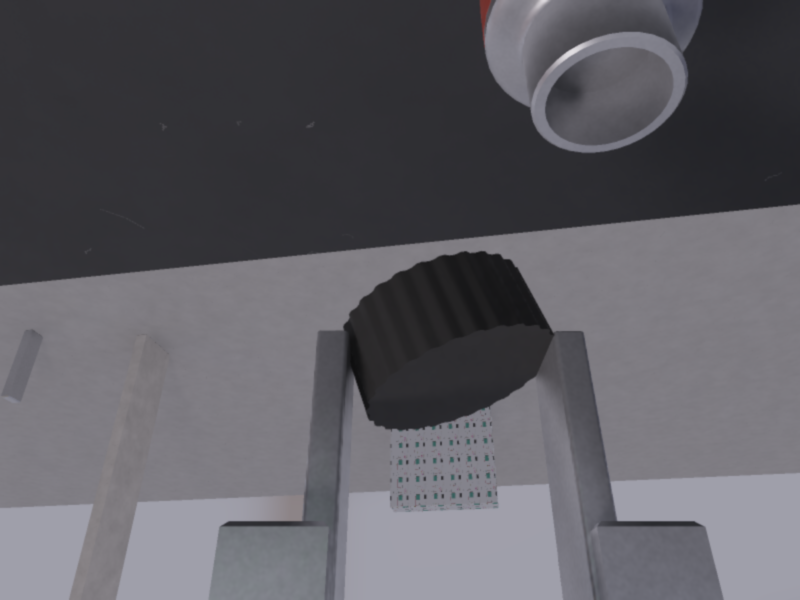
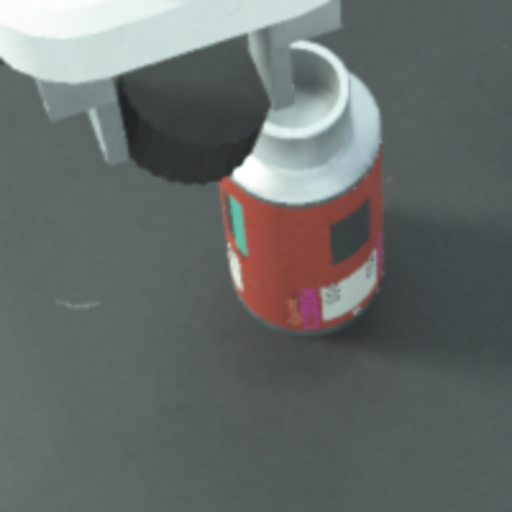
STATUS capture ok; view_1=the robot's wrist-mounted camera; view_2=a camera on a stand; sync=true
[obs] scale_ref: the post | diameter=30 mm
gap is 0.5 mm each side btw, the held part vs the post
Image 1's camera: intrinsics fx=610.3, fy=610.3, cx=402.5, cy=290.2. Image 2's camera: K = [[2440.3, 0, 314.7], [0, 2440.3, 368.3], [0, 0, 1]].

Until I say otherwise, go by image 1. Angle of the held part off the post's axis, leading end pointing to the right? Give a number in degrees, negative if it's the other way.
-18.7
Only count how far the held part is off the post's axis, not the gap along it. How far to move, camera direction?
11 mm toward the camera.
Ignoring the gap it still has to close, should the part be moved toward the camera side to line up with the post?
Yes
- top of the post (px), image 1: (607, 100)
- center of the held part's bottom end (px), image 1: (433, 312)
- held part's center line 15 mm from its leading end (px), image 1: (461, 378)
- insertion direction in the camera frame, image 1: [0.00, -0.85, 0.53]
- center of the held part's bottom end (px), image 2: (182, 123)
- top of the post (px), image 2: (294, 87)
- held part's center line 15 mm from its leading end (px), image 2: (196, 85)
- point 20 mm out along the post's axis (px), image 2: (291, 47)
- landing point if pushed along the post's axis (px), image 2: (193, 194)
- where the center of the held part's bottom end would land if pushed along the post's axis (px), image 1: (428, 172)
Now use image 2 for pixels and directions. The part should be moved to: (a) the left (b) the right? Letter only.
b
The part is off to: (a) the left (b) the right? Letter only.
a
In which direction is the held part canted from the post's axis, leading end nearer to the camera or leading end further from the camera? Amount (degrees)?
nearer, 6.2 degrees
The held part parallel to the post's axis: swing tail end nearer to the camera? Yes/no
yes
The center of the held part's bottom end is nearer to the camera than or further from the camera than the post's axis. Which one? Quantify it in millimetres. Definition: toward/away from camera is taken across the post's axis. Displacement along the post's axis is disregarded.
nearer, 28 mm
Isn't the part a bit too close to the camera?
Yes
